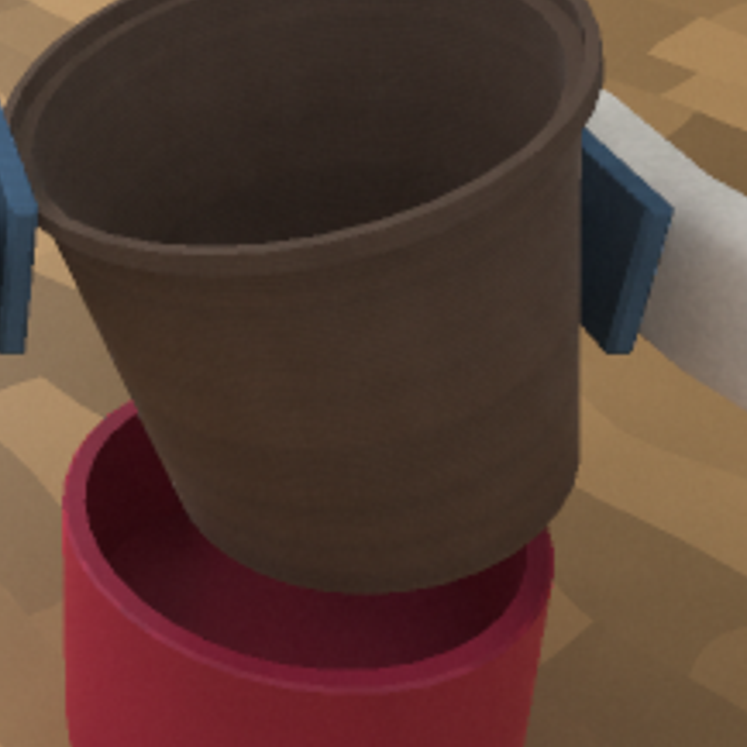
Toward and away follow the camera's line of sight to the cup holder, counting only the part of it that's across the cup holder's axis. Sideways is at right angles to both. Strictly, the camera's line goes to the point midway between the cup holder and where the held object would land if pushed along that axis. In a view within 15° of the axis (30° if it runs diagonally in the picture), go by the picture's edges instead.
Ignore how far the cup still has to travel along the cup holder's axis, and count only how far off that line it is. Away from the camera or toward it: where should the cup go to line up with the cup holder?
Toward it
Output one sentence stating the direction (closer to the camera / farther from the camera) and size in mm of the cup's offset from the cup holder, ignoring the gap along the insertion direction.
The cup is 4 mm farther from the camera.
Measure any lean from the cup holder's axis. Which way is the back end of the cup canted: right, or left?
It's canted left.
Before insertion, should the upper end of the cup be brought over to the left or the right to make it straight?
right
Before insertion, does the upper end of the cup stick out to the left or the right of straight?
left
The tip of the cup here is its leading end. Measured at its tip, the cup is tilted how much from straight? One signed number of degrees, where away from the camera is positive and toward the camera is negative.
+6°
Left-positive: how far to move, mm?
5 mm
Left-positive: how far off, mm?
-5 mm
